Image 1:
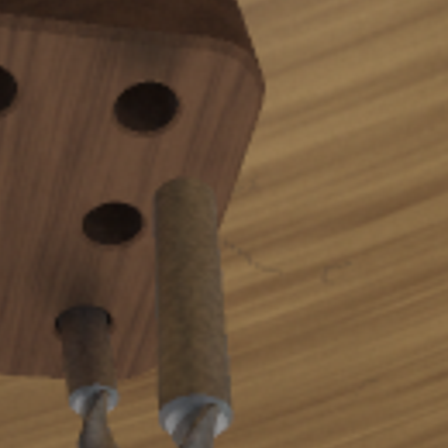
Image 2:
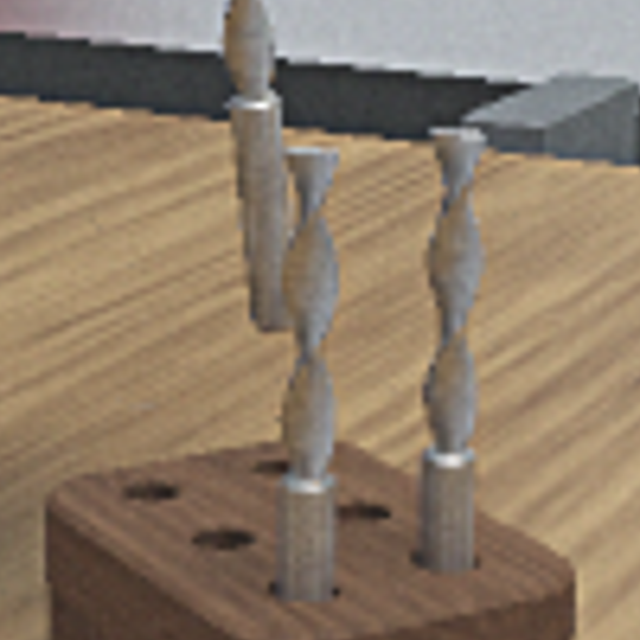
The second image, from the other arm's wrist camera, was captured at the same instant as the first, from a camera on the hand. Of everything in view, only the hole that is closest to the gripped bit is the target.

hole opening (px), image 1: (146, 110)
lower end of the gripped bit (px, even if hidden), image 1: (184, 196)
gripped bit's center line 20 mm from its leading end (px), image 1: (191, 333)
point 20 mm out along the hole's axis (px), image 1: (171, 225)
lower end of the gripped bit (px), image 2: (277, 326)
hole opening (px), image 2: (280, 465)
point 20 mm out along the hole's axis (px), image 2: (281, 319)
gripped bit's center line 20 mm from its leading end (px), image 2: (261, 180)
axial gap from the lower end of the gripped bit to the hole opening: 18.2 mm
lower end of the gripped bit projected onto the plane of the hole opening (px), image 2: (275, 458)
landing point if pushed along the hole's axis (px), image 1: (159, 92)

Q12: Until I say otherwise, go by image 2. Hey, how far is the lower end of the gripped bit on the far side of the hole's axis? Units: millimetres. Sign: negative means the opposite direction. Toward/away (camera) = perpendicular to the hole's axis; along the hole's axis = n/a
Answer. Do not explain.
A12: 2.8

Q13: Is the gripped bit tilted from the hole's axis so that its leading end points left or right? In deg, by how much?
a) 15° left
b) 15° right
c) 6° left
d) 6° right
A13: d

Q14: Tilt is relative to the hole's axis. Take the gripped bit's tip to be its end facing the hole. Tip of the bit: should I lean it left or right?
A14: Left.

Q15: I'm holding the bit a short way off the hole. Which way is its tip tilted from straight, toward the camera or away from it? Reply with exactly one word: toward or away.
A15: away

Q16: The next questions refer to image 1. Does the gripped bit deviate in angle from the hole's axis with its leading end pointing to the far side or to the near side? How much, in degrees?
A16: 3° to the far side
